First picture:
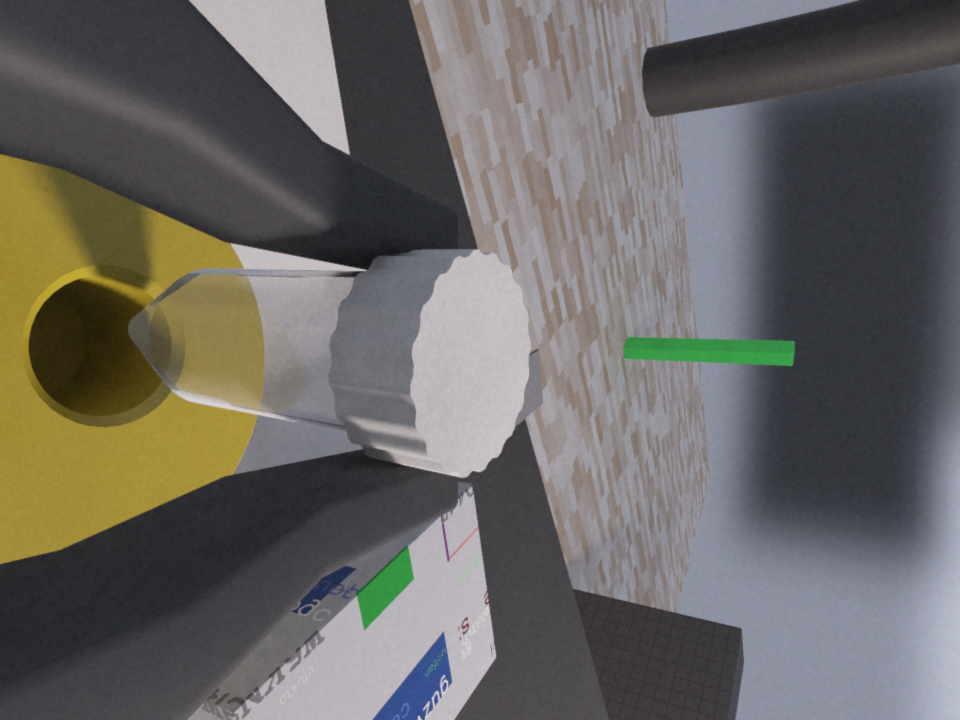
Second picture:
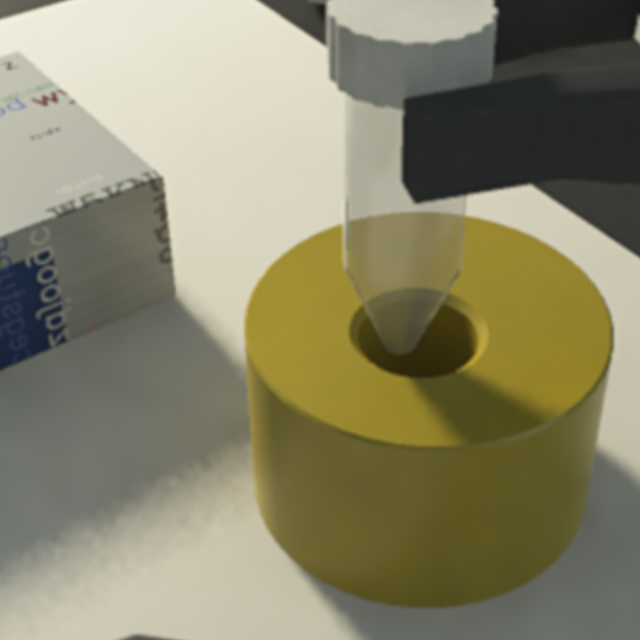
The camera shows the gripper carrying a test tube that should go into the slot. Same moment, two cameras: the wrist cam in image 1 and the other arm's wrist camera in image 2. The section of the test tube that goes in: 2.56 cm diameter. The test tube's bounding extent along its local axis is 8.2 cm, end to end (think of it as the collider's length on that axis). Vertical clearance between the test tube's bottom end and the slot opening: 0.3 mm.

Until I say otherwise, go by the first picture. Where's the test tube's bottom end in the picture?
(143, 329)
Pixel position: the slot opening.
(112, 346)
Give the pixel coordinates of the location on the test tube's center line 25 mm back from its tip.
(221, 337)
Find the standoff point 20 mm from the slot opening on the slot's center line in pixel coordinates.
(175, 349)
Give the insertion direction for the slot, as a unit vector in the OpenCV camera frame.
[-0.87, -0.04, 0.49]
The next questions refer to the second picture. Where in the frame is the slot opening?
(418, 331)
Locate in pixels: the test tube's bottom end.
(399, 345)
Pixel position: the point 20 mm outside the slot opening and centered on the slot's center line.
(421, 262)
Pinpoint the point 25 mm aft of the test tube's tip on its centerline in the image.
(402, 254)
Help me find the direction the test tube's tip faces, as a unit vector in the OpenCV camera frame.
[-0.02, 0.80, 0.60]
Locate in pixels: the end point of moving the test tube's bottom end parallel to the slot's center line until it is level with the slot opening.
(399, 346)
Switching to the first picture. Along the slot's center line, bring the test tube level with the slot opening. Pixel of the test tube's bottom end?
(142, 329)
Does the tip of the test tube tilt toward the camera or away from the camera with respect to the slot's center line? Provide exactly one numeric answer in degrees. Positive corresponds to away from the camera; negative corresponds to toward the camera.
+1.0
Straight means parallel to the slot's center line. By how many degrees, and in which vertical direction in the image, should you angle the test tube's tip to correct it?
2.6° down
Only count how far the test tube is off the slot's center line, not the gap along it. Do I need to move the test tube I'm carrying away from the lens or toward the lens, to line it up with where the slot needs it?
I need to move it toward the lens.
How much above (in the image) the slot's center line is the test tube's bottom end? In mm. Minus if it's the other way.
+4
